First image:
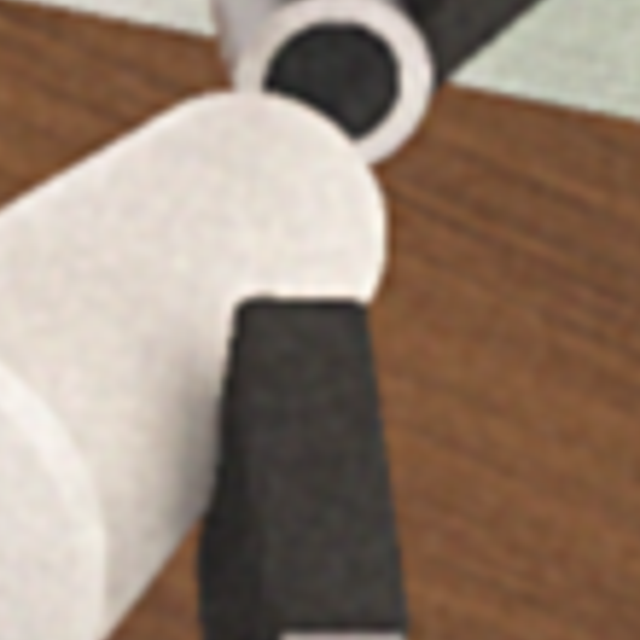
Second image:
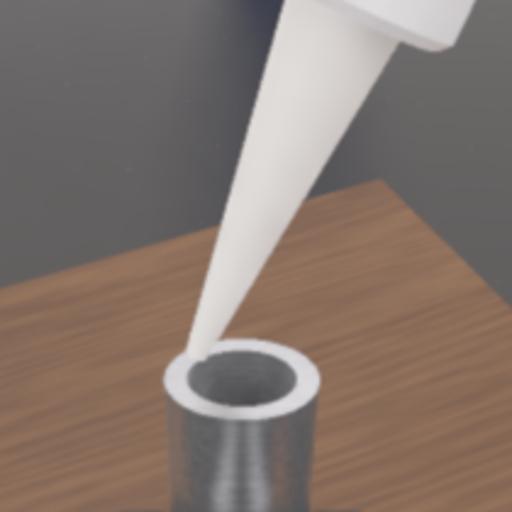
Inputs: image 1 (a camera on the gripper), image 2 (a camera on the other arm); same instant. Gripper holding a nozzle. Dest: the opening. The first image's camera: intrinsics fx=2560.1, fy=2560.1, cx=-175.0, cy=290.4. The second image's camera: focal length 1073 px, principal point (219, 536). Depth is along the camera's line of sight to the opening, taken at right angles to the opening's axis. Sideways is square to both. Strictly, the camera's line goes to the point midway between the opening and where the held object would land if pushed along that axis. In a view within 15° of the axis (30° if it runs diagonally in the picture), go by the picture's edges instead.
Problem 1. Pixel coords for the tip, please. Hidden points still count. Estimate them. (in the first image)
(334, 152)
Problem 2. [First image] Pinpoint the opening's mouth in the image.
(331, 84)
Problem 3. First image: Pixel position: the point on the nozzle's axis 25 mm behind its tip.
(274, 204)
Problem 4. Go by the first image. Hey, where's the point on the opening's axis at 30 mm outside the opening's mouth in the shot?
(391, 248)
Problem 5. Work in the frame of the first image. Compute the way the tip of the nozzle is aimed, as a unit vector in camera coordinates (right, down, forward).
[0.35, -0.20, 0.91]
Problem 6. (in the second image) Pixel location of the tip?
(195, 355)
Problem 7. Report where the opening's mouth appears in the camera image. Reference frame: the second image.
(241, 377)
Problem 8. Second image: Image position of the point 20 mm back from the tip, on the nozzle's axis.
(276, 170)
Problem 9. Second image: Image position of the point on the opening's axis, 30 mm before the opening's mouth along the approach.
(246, 61)
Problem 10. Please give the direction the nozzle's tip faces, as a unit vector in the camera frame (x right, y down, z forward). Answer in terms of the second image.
[-0.38, 0.77, 0.51]
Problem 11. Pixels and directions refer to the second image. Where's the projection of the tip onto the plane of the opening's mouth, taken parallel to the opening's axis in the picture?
(196, 361)
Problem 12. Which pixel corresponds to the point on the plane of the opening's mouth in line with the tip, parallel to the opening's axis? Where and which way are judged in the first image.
(333, 149)
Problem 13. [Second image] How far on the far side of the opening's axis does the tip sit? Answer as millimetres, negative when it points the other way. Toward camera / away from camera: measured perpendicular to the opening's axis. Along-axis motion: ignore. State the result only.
3.1
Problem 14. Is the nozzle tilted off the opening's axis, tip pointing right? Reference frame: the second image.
no
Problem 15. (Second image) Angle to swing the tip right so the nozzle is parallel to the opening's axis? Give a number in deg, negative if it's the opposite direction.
23
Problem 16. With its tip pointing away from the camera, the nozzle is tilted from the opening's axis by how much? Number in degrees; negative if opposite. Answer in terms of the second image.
-6
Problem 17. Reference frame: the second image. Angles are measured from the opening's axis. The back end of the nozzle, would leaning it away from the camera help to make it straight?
No
